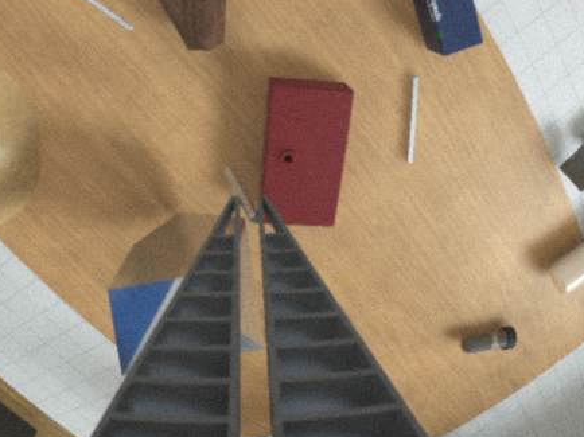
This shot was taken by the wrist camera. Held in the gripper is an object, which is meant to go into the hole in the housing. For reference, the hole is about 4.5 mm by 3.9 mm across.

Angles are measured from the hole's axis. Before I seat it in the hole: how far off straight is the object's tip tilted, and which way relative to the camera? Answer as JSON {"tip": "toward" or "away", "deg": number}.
{"tip": "toward", "deg": 2}

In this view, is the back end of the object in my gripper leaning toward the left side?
No

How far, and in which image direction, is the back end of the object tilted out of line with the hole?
13° to the right

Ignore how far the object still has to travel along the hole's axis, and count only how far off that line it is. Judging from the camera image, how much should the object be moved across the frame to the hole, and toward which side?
26.5 mm toward the right

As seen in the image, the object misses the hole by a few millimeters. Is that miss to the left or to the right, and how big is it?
To the left, 26.5 mm

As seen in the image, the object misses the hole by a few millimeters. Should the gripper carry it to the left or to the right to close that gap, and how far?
To the right, 26.5 mm
